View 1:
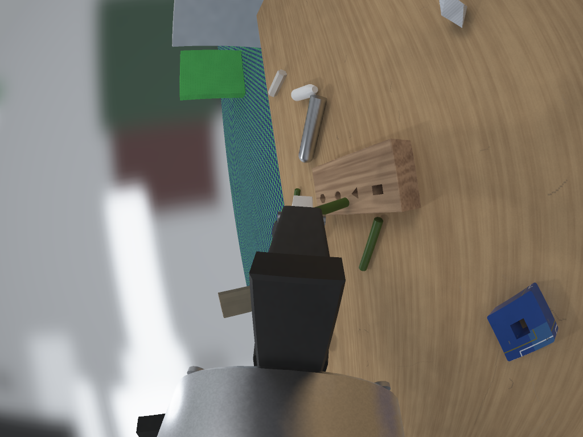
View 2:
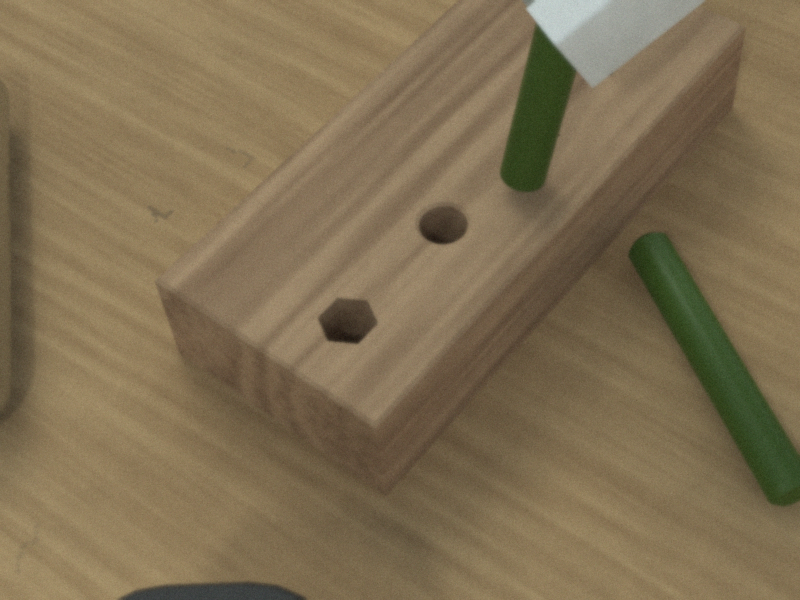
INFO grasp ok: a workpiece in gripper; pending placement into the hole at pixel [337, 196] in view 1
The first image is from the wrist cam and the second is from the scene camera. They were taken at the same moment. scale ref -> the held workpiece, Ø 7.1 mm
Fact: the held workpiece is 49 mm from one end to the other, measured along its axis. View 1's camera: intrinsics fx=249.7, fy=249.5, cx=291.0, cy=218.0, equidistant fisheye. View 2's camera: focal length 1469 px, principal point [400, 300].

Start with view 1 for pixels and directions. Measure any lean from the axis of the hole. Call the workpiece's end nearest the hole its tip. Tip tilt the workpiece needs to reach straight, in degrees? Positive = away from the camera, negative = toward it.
-6°
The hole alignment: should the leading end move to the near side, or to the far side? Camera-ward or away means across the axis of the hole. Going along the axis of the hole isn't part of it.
far side
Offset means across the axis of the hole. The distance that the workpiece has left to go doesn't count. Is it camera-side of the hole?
Yes.
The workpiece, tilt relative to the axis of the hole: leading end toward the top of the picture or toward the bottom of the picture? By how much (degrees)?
8° up
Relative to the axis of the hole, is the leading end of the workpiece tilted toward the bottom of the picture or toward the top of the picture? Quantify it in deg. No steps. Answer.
8° up
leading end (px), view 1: [346, 201]
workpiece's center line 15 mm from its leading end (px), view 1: [331, 207]
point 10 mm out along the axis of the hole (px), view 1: [326, 197]
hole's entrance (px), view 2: [443, 222]
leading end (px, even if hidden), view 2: [521, 178]
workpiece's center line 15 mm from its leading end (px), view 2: [540, 109]
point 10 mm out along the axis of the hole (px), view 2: [440, 179]
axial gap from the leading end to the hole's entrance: 2 mm
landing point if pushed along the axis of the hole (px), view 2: [521, 185]
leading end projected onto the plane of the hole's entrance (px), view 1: [348, 201]
